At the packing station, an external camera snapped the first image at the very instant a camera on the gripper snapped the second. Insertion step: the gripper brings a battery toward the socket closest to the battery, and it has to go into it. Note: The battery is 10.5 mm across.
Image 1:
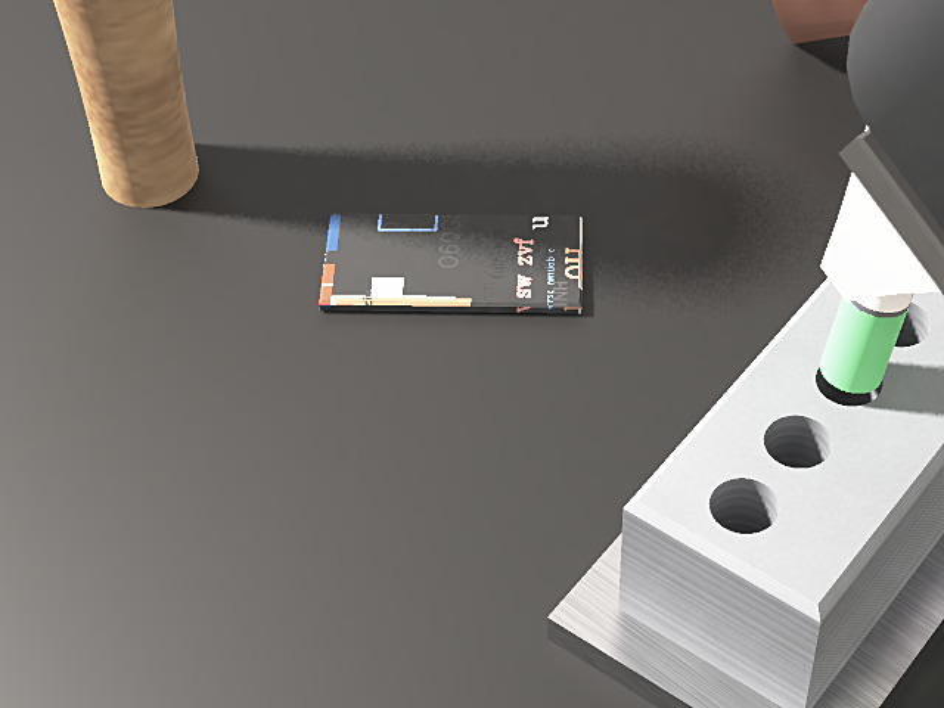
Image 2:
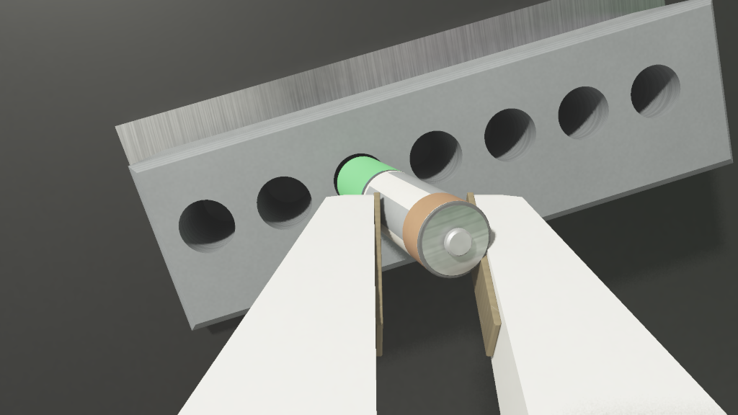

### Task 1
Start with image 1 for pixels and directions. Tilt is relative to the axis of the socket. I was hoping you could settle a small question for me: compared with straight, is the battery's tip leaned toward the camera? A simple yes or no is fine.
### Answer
Yes
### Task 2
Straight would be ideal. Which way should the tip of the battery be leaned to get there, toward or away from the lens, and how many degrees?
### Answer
Away from the lens, 7°
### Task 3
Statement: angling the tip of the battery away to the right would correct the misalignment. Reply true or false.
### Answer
true
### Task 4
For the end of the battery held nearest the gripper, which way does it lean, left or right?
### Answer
right
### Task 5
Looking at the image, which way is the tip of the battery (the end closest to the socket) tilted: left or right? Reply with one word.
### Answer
left
